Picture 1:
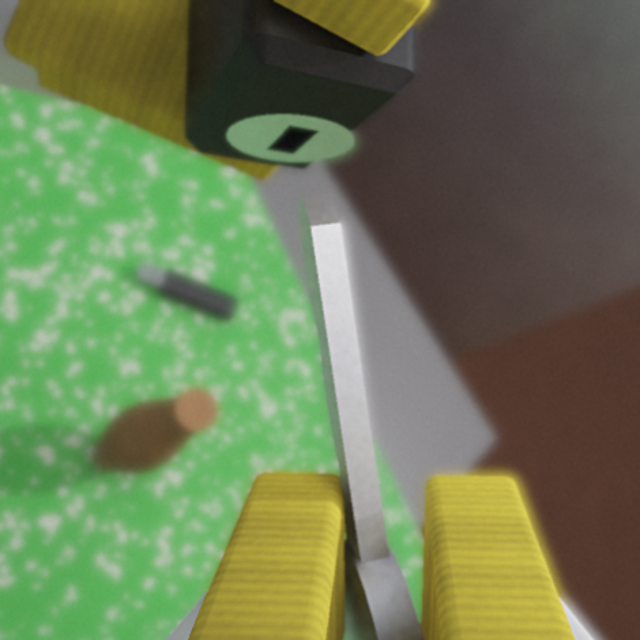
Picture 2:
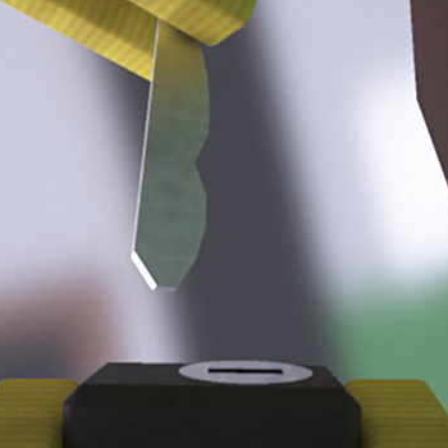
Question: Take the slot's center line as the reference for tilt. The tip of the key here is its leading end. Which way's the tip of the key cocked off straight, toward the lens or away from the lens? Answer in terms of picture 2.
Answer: Toward

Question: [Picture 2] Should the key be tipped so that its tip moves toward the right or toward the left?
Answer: Its tip should move toward the right.

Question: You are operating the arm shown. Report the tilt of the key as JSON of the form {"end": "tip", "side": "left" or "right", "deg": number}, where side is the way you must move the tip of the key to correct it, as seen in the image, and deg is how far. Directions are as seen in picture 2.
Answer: {"end": "tip", "side": "right", "deg": 4}

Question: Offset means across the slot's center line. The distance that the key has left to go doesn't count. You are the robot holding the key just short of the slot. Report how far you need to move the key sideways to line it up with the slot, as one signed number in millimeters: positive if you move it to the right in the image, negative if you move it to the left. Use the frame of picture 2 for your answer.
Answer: +7.9 mm

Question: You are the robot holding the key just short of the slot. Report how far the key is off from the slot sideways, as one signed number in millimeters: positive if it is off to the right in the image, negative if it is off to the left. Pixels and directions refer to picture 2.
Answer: -7.9 mm

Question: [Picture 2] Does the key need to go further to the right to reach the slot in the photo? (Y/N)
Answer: Y
